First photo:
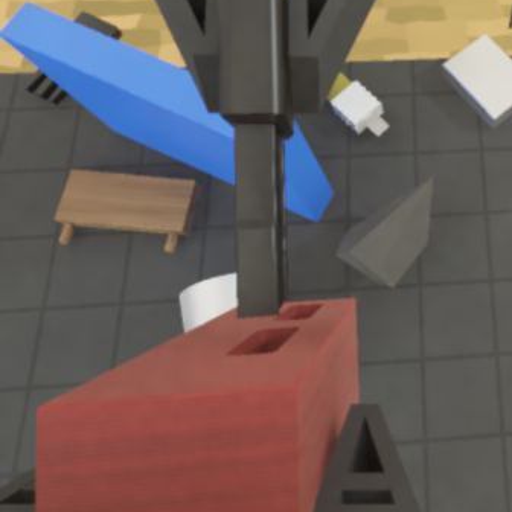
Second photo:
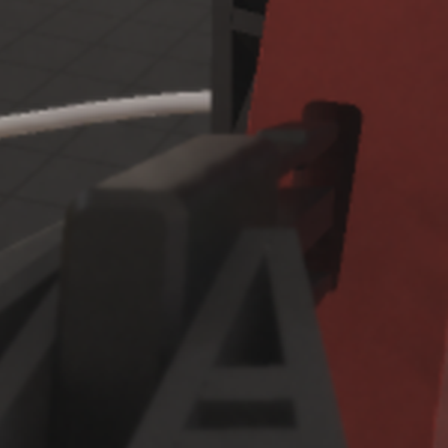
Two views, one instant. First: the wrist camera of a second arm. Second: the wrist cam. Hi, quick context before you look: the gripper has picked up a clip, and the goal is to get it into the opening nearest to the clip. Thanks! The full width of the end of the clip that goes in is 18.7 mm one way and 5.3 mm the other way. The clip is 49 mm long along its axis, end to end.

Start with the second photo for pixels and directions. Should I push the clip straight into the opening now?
No. Roll the clip 6° clockwise, as seen from its rear end. Then guide it straight in.
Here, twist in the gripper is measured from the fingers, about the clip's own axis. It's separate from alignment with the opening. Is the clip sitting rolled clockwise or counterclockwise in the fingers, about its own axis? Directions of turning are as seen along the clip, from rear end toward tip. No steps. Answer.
clockwise
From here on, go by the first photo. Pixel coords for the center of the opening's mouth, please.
(266, 339)
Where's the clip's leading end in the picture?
(265, 308)
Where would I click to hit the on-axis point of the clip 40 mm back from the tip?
(259, 40)
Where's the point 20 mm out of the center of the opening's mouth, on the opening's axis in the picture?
(263, 203)
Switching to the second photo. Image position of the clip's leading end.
(309, 204)
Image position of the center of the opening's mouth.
(320, 197)
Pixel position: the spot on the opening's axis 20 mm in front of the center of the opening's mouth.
(264, 245)
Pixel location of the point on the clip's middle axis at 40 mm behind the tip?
(163, 330)
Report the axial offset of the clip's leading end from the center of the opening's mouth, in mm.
5 mm
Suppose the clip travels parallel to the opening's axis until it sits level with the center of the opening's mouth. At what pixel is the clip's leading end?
(320, 195)
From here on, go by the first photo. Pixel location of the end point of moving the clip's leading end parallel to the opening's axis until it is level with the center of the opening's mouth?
(265, 340)
